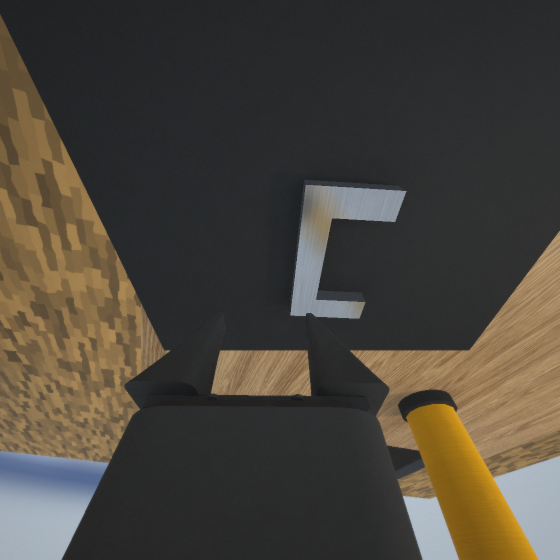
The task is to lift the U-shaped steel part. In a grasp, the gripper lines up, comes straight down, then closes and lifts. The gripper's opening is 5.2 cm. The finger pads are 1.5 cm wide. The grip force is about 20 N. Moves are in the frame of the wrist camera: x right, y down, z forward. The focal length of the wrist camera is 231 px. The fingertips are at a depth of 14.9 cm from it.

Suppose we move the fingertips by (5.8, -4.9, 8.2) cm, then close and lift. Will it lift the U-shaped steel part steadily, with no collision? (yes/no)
no

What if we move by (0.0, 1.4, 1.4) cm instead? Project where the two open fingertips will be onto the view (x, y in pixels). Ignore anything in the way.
(229, 335) and (303, 336)

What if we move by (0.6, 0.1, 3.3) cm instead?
(242, 314) and (308, 314)

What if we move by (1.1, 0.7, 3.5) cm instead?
(248, 321) and (314, 322)

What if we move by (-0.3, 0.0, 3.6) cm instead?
(232, 312) and (297, 312)

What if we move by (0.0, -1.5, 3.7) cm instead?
(235, 293) and (300, 293)

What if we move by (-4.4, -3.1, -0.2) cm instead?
(154, 272) and (236, 272)

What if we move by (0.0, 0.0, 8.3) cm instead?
(244, 305) and (296, 306)

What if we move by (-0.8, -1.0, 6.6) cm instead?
(232, 296) and (288, 297)
